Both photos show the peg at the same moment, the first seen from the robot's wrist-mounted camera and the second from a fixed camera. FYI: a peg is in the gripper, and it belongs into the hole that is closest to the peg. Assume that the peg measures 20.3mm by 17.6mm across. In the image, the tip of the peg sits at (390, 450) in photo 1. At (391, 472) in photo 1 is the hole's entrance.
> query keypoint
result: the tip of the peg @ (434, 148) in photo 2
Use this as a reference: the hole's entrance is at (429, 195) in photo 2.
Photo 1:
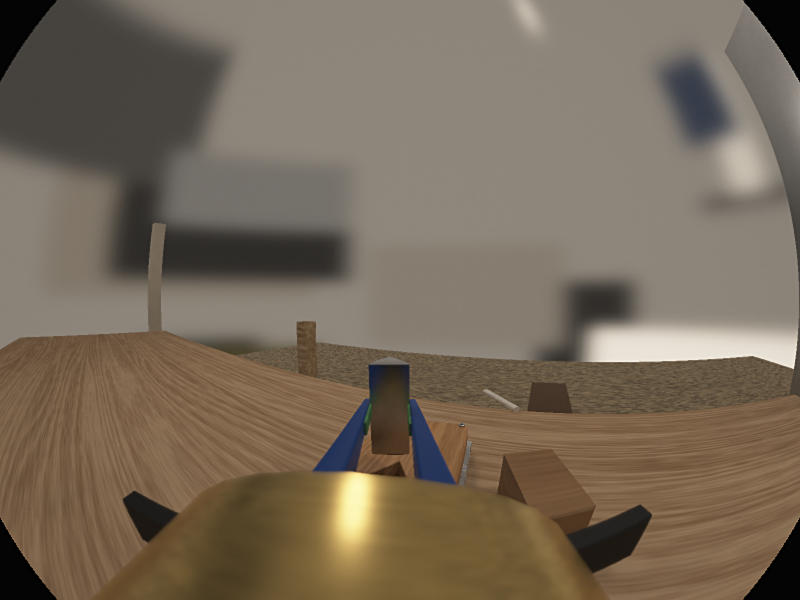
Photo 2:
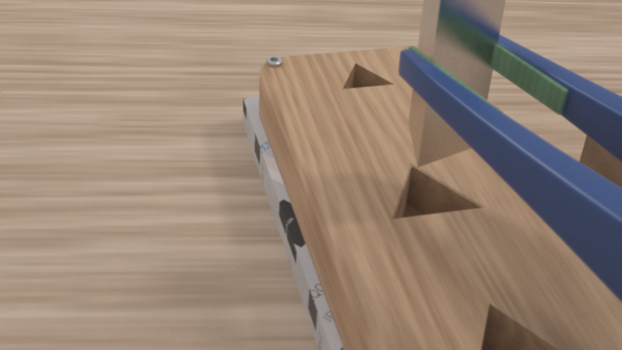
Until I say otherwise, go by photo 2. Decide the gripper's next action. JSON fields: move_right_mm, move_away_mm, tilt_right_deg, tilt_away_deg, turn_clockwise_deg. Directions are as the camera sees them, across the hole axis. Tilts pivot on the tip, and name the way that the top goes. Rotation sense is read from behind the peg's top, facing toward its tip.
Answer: {"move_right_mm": 0.6, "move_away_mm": -0.2, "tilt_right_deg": 0, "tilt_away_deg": 0, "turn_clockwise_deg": 18}
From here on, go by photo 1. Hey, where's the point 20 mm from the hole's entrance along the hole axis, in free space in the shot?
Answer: (391, 444)
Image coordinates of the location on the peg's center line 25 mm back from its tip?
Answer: (390, 411)
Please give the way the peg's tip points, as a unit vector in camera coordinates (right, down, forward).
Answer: [0.01, 1.00, 0.00]
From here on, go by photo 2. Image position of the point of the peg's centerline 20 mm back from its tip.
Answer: (444, 83)
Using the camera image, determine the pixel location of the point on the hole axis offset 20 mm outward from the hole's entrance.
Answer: (438, 135)
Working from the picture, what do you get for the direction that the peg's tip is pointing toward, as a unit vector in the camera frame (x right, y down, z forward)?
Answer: [-0.04, 0.80, 0.60]
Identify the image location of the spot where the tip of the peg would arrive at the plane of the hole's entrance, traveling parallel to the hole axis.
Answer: (427, 194)
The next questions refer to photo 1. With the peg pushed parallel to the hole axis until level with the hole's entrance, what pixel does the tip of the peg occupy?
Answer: (391, 472)
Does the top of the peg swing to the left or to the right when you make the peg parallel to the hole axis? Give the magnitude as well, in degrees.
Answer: Right, 0.4°
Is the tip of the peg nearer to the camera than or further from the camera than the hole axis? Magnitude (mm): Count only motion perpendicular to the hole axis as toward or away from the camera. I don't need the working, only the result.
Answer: Further, 1 mm
